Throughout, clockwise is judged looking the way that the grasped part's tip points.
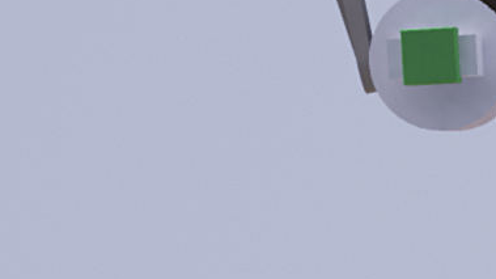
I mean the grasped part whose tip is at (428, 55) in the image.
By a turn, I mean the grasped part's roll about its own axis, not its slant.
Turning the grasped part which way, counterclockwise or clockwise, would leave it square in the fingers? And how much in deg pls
clockwise, 9 degrees
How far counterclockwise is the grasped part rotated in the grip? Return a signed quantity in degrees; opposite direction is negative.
+9
